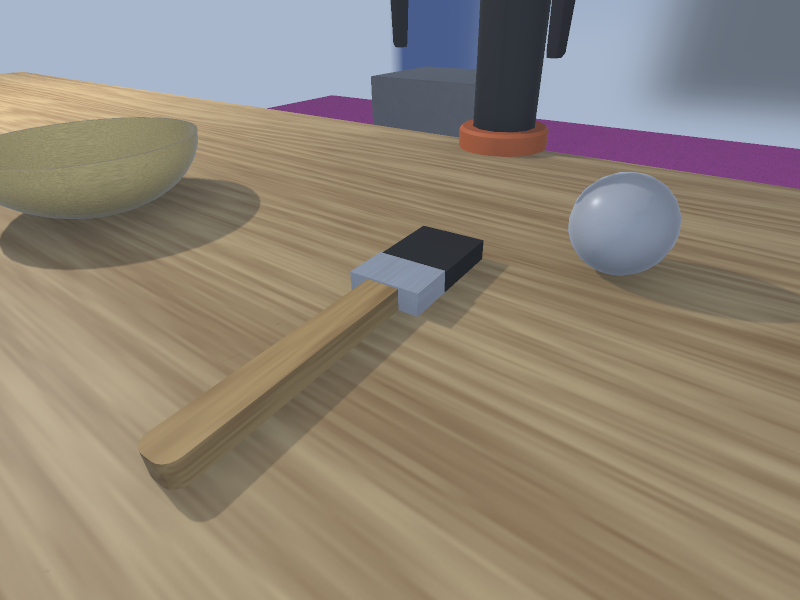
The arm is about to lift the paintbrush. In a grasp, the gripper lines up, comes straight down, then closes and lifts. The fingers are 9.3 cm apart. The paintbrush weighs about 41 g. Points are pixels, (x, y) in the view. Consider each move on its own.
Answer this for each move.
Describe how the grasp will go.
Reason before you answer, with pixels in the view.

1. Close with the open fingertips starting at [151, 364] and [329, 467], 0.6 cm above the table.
Way in: clear.
The fingers overlap it by 0.6 cm from their tips.
Width at the pads: 1.7 cm
Once gripped, the pads press on it head-on.
Weight: about 41 g
Center of mass: [373, 301], 8.5 cm horizontally from the middle of where it's gripped
The pads can hold that.
Answer: It's held firmly, and lifts cleanly.

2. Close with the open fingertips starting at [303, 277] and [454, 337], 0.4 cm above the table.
Way in: clear.
The fingers overlap it by 0.8 cm from their tips.
Width at the pads: 1.7 cm
Once gripped, the pads press on it head-on.
Weight: about 41 g
Center of mass: [373, 301], 0.0 cm horizontally from the middle of where it's gripped
The pads can hold that.
Answer: It's held firmly, and lifts cleanly.

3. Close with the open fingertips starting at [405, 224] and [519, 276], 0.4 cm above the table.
Way in: clear.
The fingers overlap it by 0.8 cm from their tips.
They meet a corner or a slope.
That's too steep for friction to hold.
Answer: It slips out as the fingers close.
